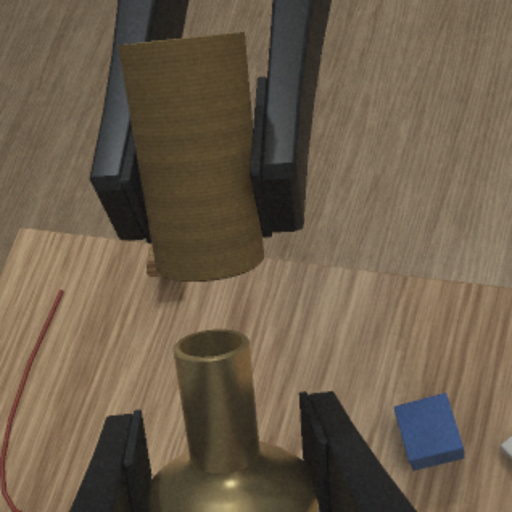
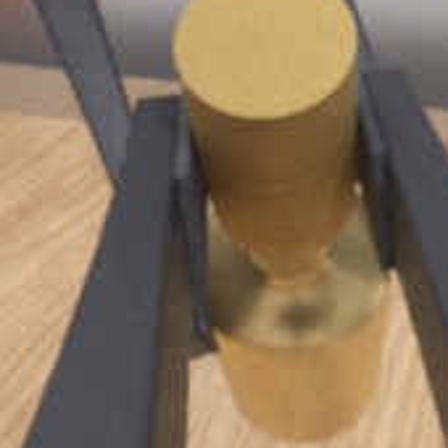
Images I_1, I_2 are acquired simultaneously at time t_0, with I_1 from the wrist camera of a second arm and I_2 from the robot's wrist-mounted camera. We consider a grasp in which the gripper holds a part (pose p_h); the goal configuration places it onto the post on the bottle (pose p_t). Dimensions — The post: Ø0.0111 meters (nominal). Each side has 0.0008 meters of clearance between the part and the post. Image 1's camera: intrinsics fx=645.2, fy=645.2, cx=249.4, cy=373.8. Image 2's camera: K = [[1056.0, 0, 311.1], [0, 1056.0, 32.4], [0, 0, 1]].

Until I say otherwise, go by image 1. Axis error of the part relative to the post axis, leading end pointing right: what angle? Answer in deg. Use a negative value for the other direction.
0
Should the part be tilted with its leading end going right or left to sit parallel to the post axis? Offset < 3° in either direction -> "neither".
neither
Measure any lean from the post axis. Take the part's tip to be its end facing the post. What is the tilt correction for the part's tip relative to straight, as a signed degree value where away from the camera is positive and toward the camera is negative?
-2°
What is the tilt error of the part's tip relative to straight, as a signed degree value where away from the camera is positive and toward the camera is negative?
+2°
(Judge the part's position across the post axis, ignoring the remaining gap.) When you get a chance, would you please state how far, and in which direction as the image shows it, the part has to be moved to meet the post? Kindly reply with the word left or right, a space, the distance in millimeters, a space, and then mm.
left 1.3 mm
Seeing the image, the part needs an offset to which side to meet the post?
The left
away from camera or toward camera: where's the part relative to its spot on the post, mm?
away from camera, 6.1 mm
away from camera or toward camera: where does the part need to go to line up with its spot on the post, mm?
toward camera, 6.1 mm
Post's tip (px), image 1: [211, 343]
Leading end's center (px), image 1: [210, 263]
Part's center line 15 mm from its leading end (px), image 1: [196, 156]
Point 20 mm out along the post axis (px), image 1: [193, 203]
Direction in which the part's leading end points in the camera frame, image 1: [0.09, 0.88, 0.47]
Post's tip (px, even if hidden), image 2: [281, 180]
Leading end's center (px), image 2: [283, 192]
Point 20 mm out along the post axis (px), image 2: [271, 97]
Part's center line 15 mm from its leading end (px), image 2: [275, 122]
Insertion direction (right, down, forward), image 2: [0.03, 0.55, 0.84]
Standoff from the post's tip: 10.1 mm
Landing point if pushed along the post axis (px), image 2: [288, 228]
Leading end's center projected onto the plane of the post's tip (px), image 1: [218, 326]
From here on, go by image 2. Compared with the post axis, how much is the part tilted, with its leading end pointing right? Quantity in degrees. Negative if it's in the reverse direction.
0
